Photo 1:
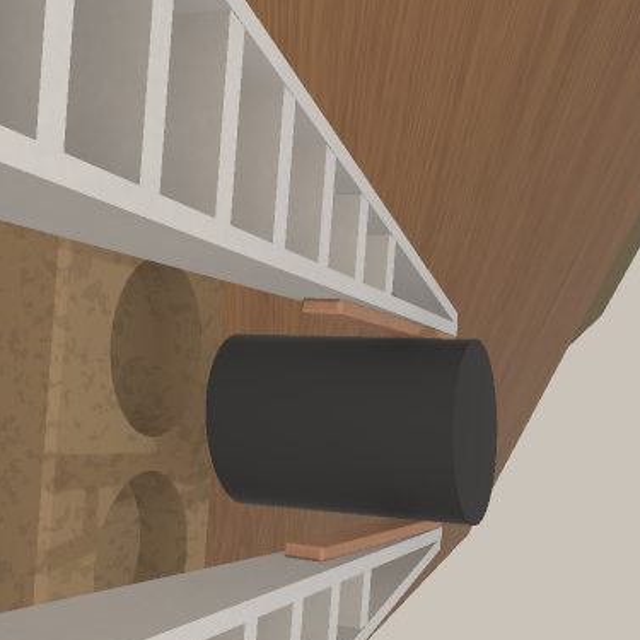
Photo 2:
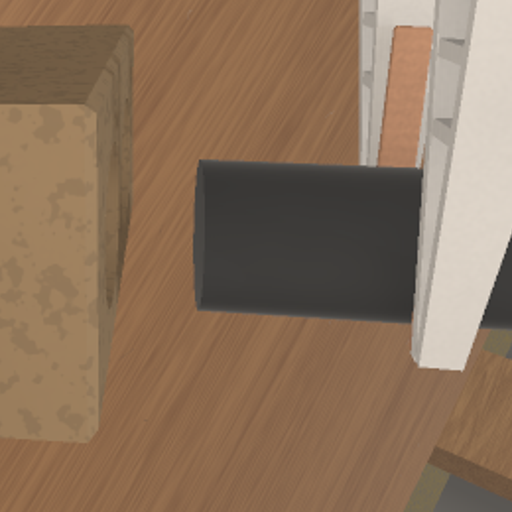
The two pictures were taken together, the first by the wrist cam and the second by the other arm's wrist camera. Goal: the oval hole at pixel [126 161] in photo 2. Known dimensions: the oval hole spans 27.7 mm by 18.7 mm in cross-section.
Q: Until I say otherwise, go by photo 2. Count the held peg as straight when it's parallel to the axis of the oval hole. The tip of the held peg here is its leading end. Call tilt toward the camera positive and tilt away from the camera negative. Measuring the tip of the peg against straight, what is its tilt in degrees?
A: +1.8°
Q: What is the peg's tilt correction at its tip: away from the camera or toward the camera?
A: The tip needs 1.8° away from the camera.
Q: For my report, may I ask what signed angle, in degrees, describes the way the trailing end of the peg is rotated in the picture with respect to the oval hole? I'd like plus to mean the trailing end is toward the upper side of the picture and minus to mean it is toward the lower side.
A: -1.8°
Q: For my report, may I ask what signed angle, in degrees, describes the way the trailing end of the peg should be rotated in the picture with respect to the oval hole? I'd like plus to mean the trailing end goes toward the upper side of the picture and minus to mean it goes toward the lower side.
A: +1.8°
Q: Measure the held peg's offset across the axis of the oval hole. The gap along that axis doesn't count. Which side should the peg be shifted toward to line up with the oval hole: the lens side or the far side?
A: the far side
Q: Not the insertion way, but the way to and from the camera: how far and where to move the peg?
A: 8 mm farther from the camera
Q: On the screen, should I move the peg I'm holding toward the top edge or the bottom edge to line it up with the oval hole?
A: top
